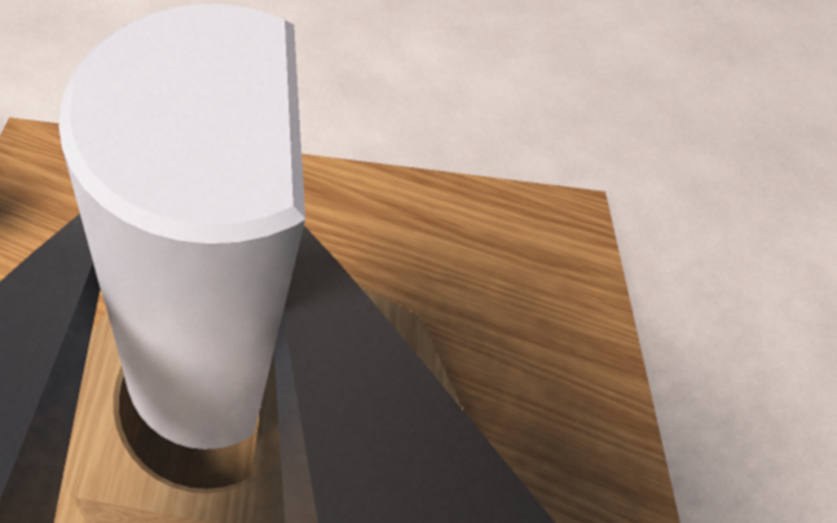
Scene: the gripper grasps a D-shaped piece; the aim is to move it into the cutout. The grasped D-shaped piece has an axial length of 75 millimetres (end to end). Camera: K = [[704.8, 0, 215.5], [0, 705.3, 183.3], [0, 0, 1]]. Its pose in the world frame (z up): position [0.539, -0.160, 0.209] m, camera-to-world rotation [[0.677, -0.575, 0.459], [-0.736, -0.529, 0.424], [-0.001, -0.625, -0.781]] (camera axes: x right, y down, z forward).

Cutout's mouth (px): x=206, y=394
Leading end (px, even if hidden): x=207, y=366
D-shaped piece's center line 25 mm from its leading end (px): x=208, y=312
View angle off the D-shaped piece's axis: 19°
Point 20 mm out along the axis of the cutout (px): x=205, y=349
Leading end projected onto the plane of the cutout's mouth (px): x=207, y=384
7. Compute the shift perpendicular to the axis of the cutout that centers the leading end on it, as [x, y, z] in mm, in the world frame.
[-1.6, -1.2, 0.0]
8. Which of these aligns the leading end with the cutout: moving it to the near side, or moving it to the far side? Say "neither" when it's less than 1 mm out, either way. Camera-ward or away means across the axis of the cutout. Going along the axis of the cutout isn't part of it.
Near side
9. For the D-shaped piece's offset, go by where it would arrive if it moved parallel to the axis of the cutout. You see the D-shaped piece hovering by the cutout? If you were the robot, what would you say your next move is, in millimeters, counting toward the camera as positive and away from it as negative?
+2.0 mm
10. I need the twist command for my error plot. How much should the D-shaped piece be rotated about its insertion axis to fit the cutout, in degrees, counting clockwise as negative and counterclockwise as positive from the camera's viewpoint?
-8°
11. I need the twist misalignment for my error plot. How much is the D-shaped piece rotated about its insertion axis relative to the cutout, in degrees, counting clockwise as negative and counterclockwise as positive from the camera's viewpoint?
8°
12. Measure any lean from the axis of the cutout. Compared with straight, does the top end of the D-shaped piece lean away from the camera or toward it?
toward
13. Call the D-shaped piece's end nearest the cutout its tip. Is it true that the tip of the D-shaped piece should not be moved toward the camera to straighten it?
No
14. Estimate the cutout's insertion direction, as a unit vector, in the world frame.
[0.00, 0.00, -1.00]
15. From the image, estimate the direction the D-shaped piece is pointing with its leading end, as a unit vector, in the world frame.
[0.05, 0.07, -1.00]
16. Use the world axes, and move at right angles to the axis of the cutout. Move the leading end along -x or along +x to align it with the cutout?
-x
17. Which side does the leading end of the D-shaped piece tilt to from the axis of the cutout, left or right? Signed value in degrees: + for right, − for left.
-1
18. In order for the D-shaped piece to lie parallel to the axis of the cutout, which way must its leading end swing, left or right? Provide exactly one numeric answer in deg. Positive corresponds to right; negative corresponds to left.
1
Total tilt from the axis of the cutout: 5°
